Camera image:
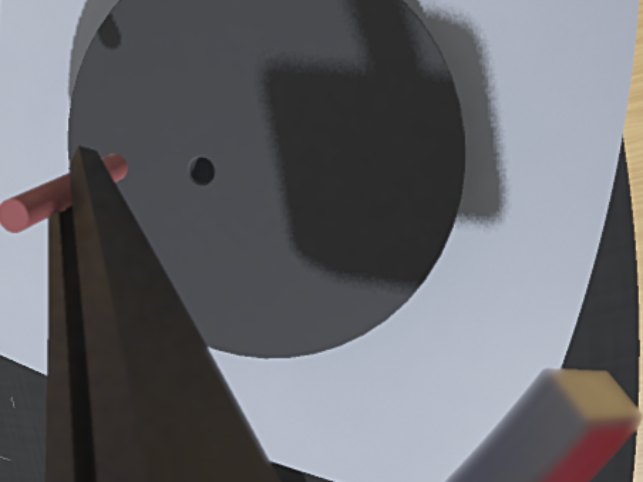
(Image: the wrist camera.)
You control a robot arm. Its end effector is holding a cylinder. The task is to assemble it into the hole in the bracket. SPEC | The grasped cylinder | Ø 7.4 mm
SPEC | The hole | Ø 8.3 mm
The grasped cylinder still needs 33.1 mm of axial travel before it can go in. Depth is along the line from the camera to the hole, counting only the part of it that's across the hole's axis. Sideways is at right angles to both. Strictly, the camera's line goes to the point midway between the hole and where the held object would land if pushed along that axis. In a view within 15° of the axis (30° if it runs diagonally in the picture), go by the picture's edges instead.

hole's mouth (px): (201, 170)
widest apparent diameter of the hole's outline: 27 px
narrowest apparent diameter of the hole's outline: 24 px
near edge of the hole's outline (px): (212, 165)
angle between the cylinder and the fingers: 38°
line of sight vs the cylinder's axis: 26°
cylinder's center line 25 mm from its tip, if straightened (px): (64, 185)
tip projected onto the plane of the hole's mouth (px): (166, 147)
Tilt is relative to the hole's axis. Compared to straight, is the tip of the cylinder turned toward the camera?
No
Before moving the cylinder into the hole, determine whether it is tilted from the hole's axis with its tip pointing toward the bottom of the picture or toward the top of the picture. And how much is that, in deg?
up, 3°
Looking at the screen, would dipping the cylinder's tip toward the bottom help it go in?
Yes
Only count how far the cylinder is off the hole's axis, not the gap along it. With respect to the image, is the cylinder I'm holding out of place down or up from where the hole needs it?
up
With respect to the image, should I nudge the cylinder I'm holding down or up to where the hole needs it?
down
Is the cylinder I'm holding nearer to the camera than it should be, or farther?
It's farther than it should be.
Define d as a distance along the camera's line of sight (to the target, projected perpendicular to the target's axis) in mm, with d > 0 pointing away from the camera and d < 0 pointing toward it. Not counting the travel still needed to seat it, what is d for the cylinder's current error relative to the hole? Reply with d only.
7.9
